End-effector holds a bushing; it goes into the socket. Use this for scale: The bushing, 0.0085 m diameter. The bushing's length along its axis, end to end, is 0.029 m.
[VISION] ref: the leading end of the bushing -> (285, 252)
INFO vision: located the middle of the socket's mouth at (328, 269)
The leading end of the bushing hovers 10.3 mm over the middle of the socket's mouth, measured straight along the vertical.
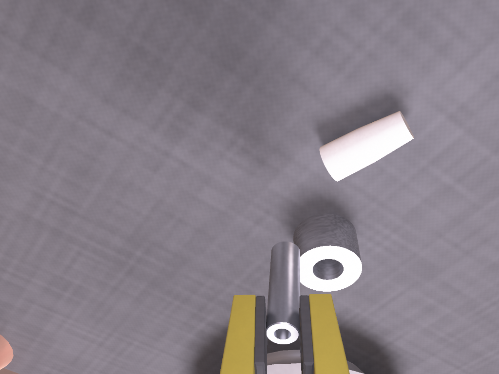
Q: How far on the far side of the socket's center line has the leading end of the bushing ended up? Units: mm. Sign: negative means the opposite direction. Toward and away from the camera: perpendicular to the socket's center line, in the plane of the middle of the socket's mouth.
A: -19.7
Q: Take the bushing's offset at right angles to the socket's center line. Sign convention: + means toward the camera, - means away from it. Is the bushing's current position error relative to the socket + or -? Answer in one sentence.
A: The error is +.
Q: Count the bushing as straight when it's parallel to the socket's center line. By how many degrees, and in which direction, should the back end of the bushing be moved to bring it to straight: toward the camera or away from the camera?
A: 3°, away from the camera
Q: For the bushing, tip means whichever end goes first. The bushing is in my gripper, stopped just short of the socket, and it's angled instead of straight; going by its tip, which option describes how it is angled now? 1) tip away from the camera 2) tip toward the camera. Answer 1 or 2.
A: 1
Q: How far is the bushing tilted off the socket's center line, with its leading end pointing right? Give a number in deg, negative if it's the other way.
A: 2
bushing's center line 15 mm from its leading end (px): (284, 290)
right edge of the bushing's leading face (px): (300, 251)
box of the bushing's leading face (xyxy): [271, 241, 300, 262]
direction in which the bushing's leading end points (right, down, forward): [0.09, -0.59, 0.80]
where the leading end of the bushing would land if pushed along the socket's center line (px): (285, 228)
